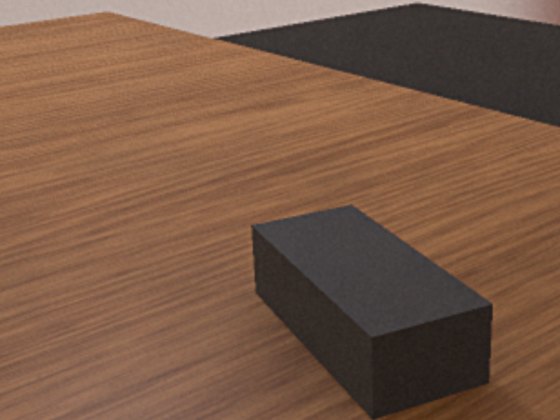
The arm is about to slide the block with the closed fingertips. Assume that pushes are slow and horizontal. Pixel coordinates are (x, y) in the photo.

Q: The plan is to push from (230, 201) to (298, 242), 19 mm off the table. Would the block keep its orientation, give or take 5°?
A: Yes
